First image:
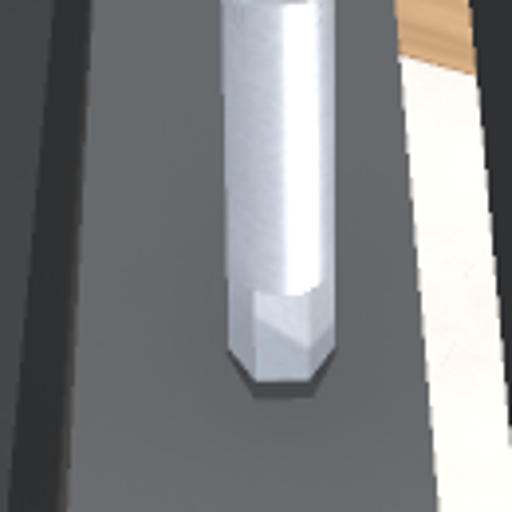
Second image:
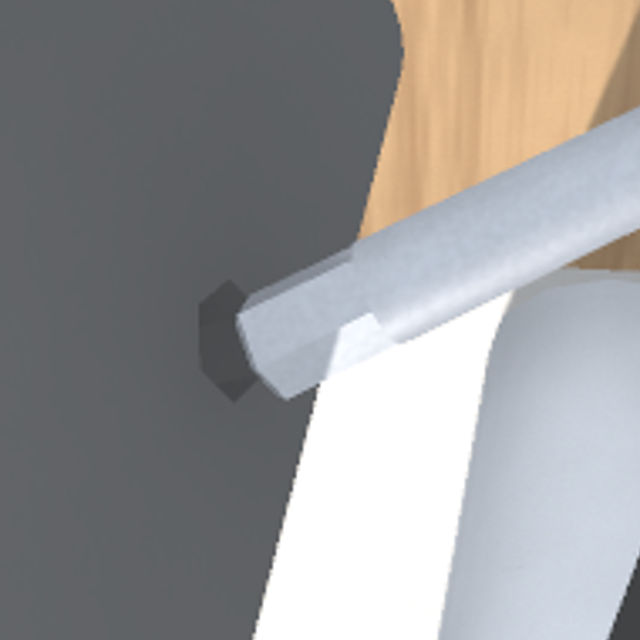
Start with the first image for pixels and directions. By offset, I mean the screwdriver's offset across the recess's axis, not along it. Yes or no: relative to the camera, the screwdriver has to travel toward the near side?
No

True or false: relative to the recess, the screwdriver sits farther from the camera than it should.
False

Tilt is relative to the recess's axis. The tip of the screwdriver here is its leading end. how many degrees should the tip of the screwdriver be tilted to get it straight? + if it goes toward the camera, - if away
-19°

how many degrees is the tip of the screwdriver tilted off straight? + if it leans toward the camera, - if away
+19°
